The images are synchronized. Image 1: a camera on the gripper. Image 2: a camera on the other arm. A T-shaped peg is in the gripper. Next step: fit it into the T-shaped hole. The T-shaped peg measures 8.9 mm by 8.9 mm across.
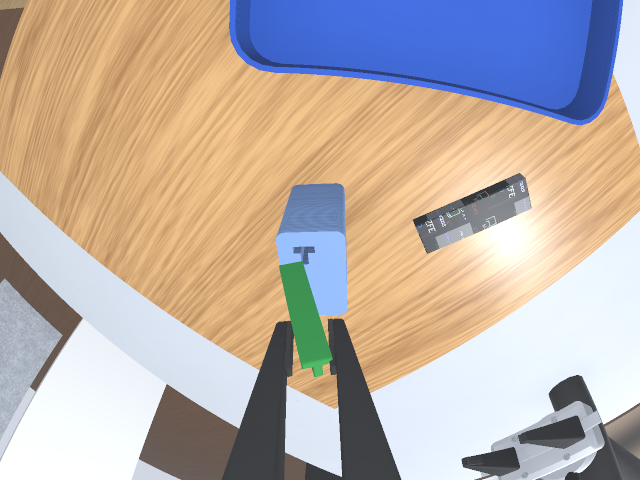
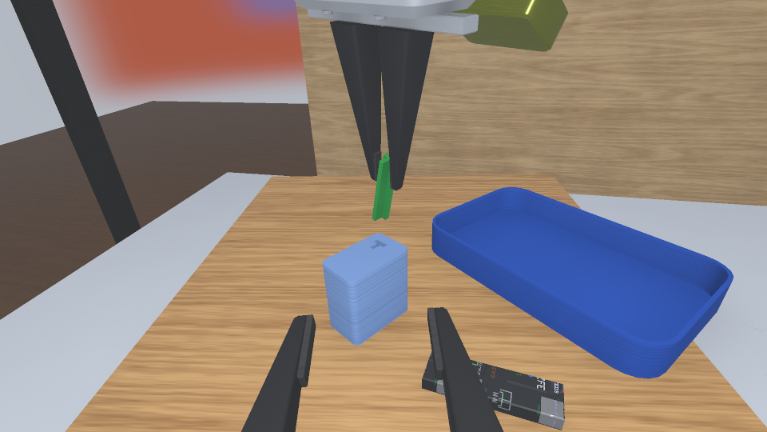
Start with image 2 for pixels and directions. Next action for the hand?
Swing the T-shaped peg's rear end 8 degrees left and 15 degrees away from the camera, pivoting on its tip. Shift the T-shaped peg 1.8 mm left and 5.2 mm toward the camera. Then slide it straight in.
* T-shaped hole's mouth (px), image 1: (304, 255)
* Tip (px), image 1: (291, 271)
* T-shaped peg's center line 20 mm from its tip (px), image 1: (301, 310)
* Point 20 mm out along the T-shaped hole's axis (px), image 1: (299, 286)
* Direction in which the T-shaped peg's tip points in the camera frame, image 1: [-0.23, -0.56, 0.79]
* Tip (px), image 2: (378, 217)
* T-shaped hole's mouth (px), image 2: (377, 245)
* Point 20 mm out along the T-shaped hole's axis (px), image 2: (375, 217)
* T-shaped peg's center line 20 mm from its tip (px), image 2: (382, 192)
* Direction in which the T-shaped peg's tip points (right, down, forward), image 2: [-0.12, 0.73, 0.67]
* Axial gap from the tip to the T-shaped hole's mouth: 16.9 mm
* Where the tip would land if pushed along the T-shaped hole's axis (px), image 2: (379, 240)
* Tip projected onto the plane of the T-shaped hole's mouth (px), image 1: (296, 246)
